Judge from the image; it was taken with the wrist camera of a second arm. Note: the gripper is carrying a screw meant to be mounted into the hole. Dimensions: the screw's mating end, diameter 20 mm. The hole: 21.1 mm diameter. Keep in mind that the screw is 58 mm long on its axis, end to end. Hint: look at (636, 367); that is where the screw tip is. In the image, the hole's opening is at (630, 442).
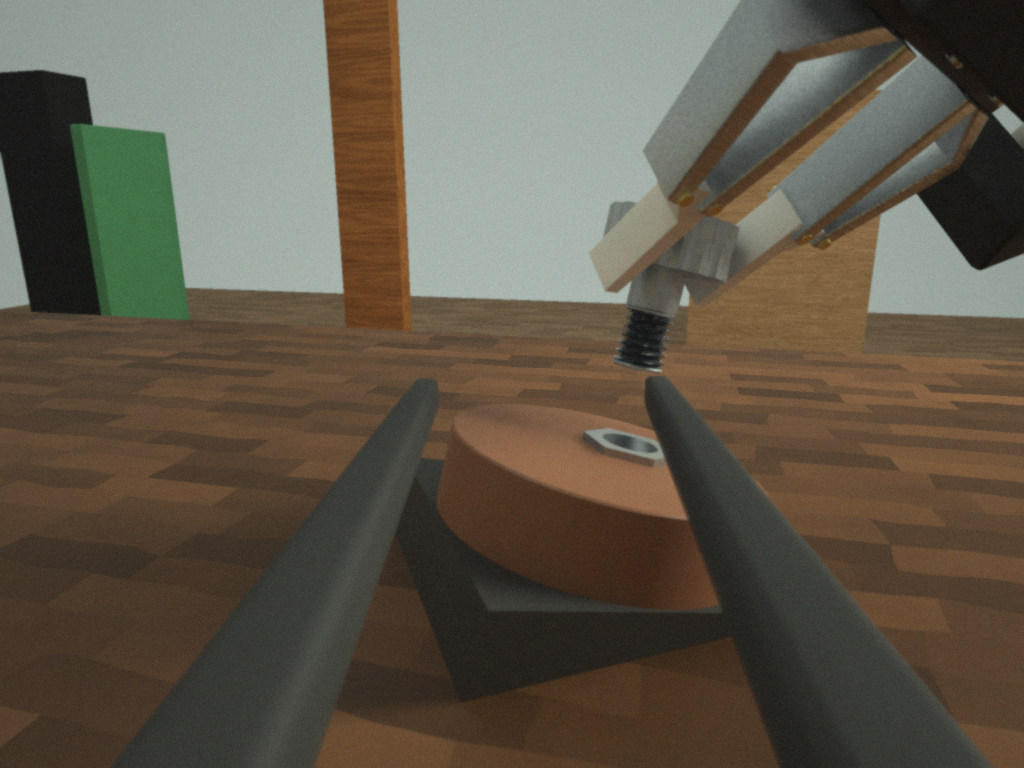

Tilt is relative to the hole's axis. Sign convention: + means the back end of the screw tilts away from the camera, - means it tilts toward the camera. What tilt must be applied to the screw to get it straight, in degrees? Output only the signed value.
-2
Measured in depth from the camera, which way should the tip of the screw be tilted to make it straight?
Away from the camera
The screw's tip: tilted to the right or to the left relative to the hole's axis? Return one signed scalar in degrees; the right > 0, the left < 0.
0
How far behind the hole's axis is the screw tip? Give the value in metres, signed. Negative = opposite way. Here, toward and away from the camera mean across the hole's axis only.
0.012
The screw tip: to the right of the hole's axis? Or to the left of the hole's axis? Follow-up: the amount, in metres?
left, 0.005 m
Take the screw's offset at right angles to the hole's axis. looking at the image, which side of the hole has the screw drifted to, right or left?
left
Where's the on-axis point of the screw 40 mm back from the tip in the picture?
(662, 264)
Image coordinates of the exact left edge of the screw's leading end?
(613, 362)
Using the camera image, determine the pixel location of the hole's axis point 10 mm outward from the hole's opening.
(636, 417)
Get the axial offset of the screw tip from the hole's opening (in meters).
0.027 m
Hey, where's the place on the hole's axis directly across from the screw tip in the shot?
(647, 374)
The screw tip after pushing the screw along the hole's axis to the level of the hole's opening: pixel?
(620, 433)
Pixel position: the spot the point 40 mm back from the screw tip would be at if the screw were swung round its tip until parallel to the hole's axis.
(663, 264)
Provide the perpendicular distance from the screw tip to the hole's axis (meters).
0.013 m
